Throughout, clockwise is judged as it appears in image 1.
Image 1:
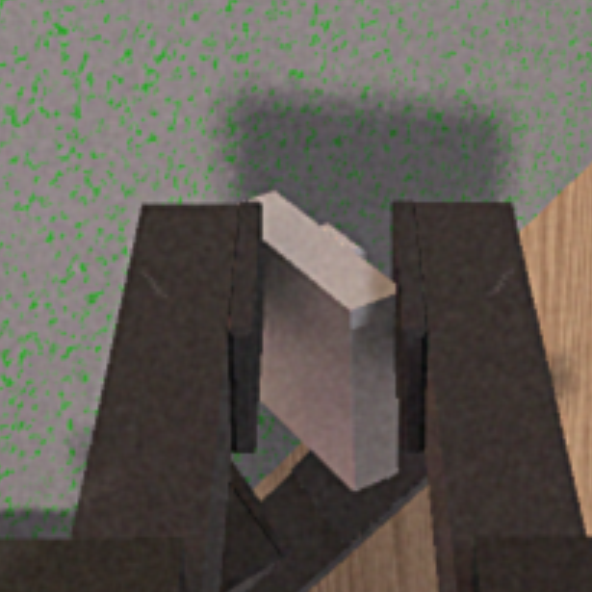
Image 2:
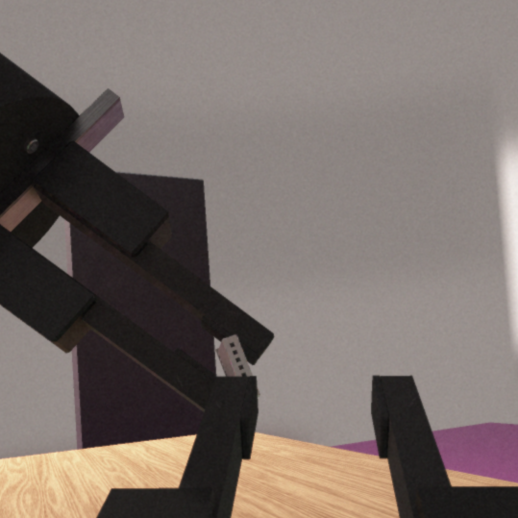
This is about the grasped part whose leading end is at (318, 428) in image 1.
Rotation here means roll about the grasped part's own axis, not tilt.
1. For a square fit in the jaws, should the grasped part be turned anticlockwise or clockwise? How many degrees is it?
clockwise, 32°

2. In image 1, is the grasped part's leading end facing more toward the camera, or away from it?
away
